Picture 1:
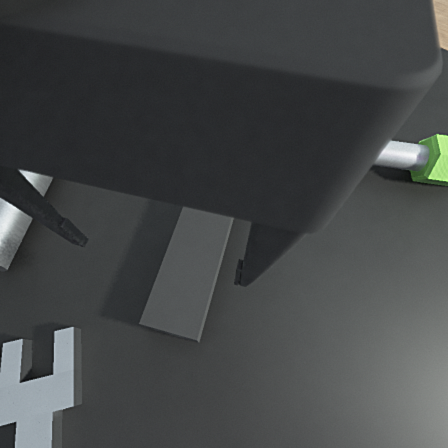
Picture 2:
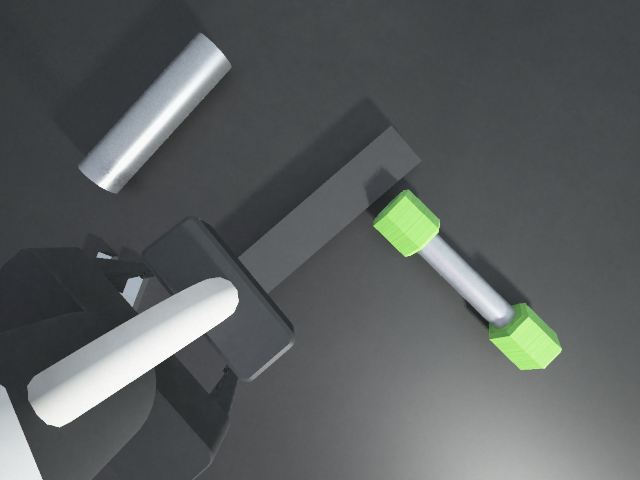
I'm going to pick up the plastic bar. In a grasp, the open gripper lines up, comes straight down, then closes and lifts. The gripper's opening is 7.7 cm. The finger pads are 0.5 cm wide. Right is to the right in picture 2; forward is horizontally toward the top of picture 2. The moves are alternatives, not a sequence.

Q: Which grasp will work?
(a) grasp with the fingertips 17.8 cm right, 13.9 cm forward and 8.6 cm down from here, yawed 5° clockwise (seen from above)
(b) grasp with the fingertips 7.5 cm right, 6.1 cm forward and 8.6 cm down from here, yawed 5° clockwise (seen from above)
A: (b)

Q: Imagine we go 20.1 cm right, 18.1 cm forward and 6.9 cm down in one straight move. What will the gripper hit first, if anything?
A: Nothing

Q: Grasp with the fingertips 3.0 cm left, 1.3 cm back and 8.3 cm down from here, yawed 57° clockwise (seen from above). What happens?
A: A finger catches its edge, and pushes it aside.

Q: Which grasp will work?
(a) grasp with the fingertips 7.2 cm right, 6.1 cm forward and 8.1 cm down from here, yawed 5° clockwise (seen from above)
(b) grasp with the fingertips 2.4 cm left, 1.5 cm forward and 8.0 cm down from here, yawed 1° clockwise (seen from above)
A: (a)

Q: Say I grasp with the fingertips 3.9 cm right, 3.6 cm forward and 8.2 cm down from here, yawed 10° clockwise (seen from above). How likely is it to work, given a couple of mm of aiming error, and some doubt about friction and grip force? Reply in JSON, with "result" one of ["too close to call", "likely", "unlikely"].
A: {"result": "likely"}

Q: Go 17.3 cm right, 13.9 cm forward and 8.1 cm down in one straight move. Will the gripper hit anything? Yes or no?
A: Yes

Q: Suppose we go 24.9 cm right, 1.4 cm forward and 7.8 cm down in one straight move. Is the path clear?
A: No.

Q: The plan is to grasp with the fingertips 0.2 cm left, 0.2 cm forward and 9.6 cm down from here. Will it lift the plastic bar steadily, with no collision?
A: No

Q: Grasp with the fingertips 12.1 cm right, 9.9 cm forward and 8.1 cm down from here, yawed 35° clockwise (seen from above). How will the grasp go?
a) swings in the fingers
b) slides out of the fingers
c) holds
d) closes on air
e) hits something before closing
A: a

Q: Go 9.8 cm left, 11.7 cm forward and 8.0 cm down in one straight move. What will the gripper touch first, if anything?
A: The steel rod
